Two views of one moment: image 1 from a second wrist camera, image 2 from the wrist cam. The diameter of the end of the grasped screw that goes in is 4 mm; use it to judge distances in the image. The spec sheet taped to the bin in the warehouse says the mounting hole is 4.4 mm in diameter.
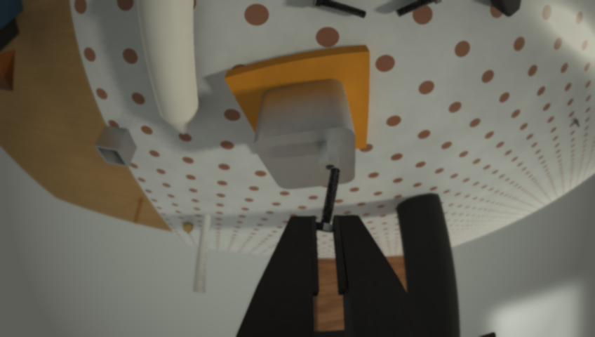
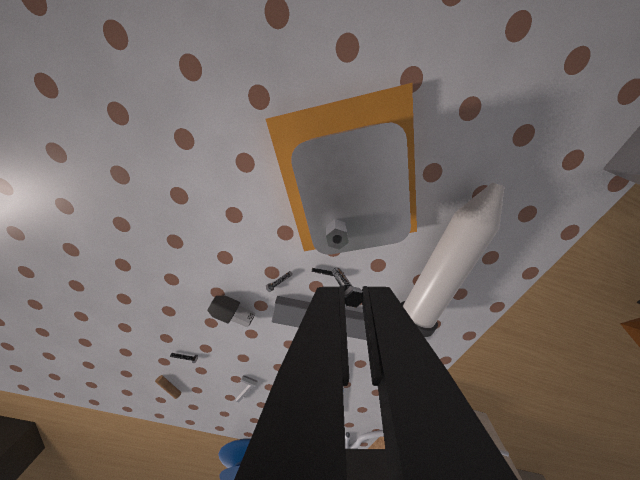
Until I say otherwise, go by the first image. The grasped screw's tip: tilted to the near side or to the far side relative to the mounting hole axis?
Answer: near side
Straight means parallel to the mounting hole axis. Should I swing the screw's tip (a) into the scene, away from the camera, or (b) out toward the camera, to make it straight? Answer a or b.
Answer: a
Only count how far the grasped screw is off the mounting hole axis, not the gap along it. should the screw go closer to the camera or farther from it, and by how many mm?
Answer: farther from the camera, 11.2 mm
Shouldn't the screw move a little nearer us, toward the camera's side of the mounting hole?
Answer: No
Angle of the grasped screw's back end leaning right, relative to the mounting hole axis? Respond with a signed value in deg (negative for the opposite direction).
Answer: -15
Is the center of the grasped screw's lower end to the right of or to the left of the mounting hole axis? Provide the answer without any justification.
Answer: right
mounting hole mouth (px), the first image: [329, 167]
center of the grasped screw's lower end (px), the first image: [335, 169]
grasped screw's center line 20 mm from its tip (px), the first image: [325, 221]
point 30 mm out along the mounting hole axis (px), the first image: [335, 234]
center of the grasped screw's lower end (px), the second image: [336, 271]
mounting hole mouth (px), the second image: [337, 239]
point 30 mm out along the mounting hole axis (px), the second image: [339, 281]
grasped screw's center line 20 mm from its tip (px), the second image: [351, 293]
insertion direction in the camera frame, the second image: [0.02, -0.44, 0.90]
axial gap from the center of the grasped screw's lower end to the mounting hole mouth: 7.8 mm
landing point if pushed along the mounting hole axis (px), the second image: [336, 261]
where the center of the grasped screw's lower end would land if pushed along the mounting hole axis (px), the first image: [333, 152]
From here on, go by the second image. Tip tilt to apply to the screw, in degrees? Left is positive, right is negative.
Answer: -14°
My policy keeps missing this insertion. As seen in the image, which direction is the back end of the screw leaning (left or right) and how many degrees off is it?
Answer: Right, 14 degrees
